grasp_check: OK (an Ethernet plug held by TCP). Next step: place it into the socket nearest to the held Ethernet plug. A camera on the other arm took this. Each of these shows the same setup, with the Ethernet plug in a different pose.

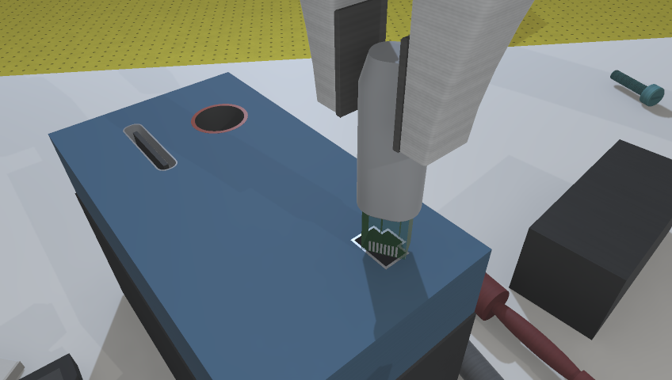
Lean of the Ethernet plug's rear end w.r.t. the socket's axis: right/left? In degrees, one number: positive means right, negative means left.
0

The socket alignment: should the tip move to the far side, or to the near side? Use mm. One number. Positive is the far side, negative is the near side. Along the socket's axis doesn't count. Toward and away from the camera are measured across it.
+0.9
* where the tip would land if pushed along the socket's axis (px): (385, 249)
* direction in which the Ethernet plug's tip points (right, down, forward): [0.02, 0.77, 0.64]
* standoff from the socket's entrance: 1.3 mm

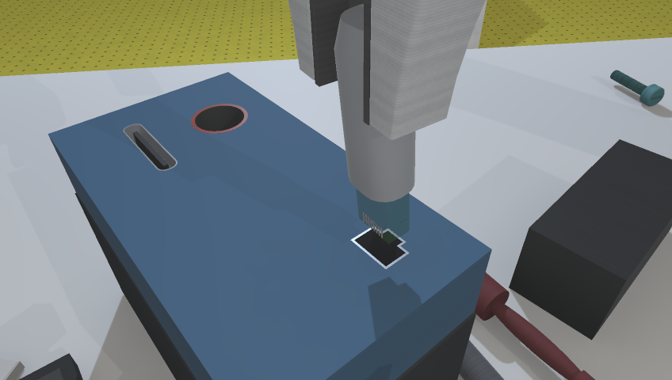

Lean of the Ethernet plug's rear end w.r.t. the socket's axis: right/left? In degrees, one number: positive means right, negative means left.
-4

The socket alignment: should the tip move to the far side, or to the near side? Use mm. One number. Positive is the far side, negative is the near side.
+1.7
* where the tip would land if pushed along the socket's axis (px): (381, 251)
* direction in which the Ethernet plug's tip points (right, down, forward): [0.10, 0.73, 0.68]
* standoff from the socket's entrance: 9.8 mm

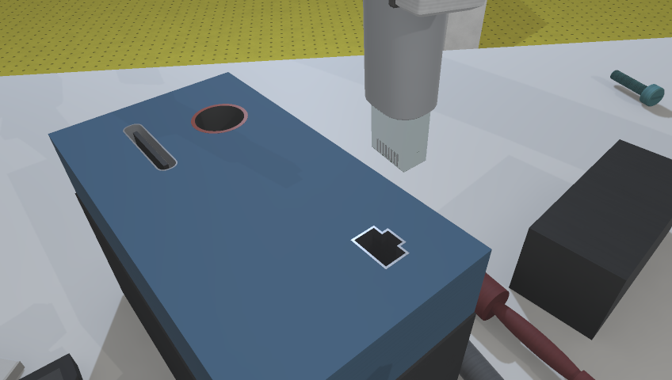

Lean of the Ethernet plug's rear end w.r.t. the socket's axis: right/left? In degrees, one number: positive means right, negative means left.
-2

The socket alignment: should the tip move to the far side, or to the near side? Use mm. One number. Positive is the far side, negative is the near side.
-3.4
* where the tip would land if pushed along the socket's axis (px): (391, 238)
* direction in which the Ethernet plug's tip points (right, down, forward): [0.06, 0.71, 0.70]
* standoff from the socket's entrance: 28.0 mm

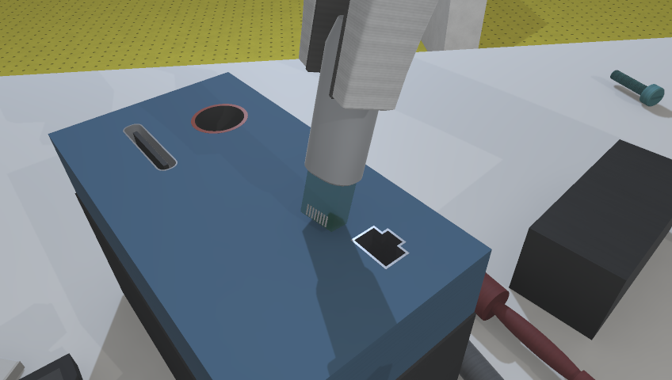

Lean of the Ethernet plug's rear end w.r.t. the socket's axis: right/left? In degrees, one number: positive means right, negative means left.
+11

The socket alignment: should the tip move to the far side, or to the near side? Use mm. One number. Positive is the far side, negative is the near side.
-8.8
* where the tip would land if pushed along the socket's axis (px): (323, 223)
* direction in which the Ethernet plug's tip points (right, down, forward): [-0.18, 0.85, 0.50]
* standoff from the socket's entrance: 1.8 mm

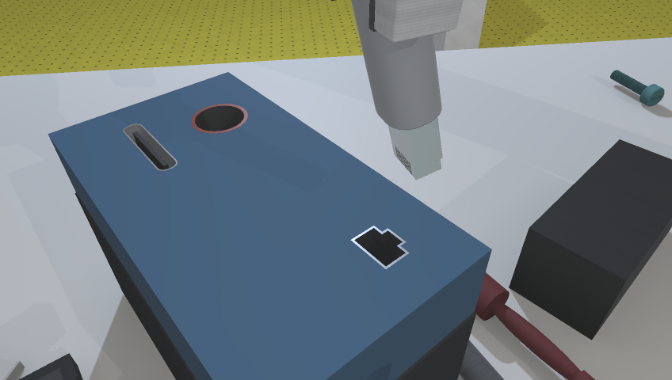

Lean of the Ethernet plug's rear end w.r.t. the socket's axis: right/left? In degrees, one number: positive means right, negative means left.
-12

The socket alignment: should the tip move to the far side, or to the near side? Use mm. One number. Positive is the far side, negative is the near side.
-5.4
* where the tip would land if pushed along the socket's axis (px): (408, 234)
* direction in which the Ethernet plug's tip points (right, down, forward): [0.24, 0.72, 0.65]
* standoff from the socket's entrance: 24.7 mm

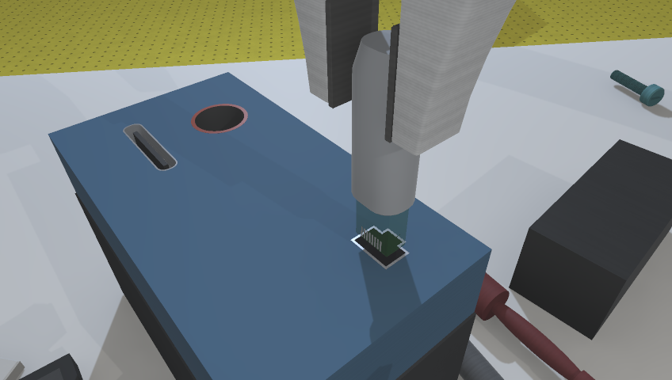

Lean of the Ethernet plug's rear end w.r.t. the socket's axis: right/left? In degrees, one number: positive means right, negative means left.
0

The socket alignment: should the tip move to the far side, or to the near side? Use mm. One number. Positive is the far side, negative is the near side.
0.0
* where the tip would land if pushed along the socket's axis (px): (379, 246)
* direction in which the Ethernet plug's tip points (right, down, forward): [0.02, 0.77, 0.64]
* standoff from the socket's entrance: 2.9 mm

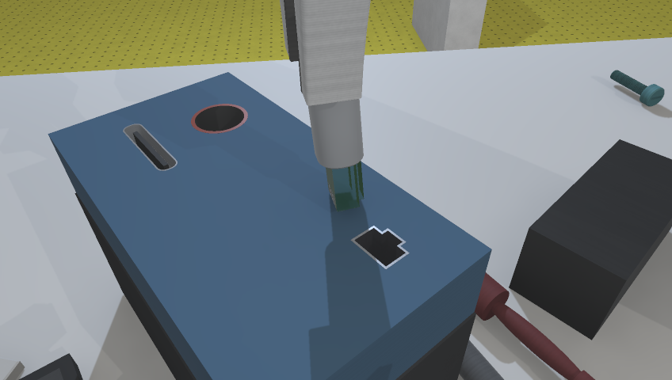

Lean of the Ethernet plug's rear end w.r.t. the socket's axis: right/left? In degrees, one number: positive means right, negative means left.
-5

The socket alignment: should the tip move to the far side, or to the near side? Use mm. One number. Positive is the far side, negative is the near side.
-17.4
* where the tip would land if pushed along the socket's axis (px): (343, 202)
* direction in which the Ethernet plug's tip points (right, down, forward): [0.10, 0.82, 0.57]
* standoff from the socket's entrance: 1.4 mm

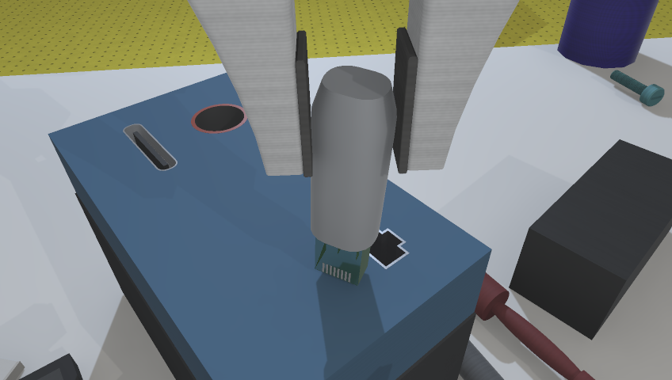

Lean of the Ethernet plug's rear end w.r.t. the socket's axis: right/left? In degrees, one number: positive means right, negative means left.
+4

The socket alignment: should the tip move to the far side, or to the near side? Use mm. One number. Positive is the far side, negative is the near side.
+9.0
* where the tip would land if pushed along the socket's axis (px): (341, 271)
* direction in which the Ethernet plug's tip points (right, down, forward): [-0.04, 0.72, 0.70]
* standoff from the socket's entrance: 1.3 mm
